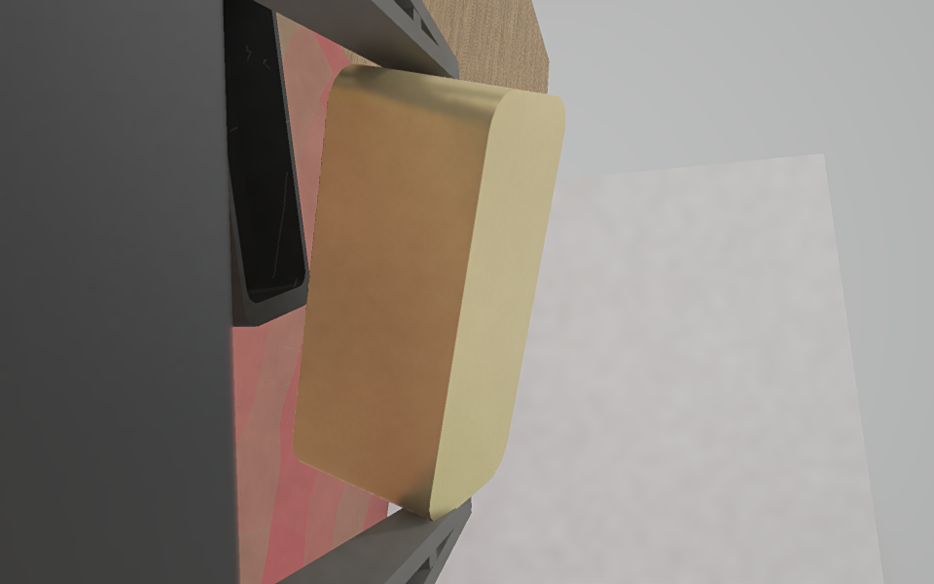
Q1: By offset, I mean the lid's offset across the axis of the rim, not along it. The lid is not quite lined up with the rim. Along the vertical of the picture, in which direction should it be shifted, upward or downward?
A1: Upward
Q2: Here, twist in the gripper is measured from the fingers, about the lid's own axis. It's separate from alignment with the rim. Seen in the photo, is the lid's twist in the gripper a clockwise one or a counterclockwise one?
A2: It's a counterclockwise twist.
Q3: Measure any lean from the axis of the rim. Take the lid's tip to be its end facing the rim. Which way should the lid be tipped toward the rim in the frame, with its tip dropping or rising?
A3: dropping
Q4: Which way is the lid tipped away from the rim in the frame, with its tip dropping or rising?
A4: rising
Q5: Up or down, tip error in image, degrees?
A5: Up 15°
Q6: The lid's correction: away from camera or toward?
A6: Toward the camera.
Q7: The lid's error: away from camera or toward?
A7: Away from the camera.
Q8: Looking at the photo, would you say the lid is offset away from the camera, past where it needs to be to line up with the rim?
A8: Yes
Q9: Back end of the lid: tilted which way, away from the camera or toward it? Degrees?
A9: Toward the camera, 11°
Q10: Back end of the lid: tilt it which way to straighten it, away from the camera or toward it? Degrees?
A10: Away from the camera, 11°
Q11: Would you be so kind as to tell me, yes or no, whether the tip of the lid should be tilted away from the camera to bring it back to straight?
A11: No
